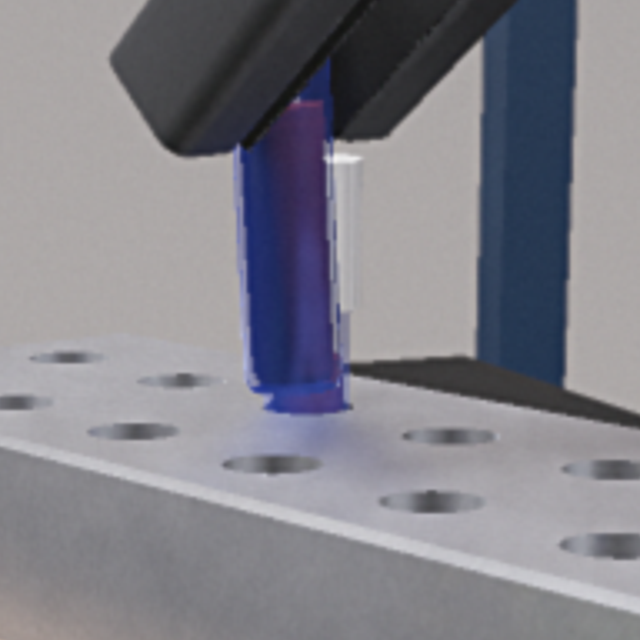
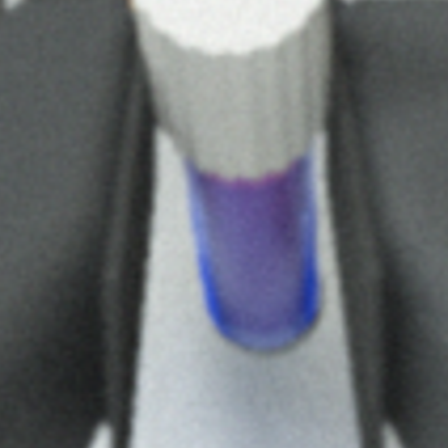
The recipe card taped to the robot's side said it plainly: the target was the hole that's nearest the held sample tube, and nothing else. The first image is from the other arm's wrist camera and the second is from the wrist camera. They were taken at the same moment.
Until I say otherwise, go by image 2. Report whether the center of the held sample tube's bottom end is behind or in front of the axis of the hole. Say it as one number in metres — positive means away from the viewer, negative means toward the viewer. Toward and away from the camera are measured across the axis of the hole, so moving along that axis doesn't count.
-0.0026

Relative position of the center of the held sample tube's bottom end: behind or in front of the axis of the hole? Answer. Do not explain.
In front

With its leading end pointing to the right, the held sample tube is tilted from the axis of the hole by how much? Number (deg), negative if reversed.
2.4
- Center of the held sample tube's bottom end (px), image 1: [293, 387]
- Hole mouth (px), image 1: [273, 464]
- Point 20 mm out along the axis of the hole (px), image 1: [272, 229]
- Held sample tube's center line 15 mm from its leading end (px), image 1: [285, 208]
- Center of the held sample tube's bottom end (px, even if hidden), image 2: [261, 291]
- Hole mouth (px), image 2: [264, 291]
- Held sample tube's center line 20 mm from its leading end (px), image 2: [248, 156]
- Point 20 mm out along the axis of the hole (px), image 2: [265, 172]
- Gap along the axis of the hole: 0.0070 m
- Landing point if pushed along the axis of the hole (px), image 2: [261, 328]
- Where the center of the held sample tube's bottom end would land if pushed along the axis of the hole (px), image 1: [293, 468]
